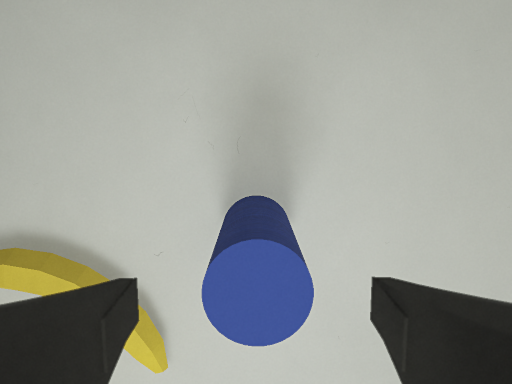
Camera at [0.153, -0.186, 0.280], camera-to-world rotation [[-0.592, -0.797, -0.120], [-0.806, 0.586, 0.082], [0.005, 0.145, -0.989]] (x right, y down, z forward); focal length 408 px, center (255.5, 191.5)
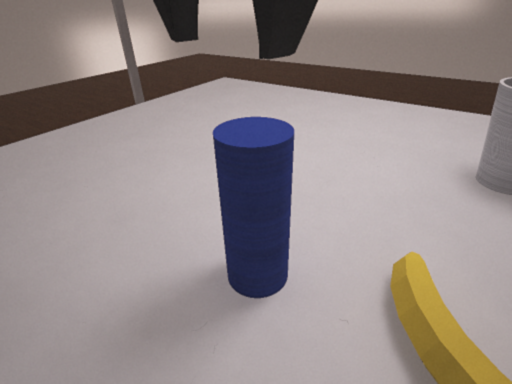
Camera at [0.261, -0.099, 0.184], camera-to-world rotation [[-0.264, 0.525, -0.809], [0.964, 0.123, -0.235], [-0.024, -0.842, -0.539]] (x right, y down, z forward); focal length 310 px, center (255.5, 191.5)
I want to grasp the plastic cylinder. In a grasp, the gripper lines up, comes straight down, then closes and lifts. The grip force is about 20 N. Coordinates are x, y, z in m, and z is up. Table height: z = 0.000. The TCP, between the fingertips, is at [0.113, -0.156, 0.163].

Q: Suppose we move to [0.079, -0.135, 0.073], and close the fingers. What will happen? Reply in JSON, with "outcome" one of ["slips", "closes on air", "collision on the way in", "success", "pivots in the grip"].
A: {"outcome": "success"}

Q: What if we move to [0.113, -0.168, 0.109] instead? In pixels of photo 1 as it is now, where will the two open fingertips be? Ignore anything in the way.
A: [194, 232] and [356, 232]

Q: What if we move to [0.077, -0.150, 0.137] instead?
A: [203, 351] and [389, 350]

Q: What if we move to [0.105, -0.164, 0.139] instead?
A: [187, 274] and [380, 273]

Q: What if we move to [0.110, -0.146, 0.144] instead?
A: [134, 299] and [333, 298]

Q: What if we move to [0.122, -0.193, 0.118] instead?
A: [227, 183] and [401, 183]

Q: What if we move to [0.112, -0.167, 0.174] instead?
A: [158, 296] and [414, 295]

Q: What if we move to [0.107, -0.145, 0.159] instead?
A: [125, 326] and [347, 325]
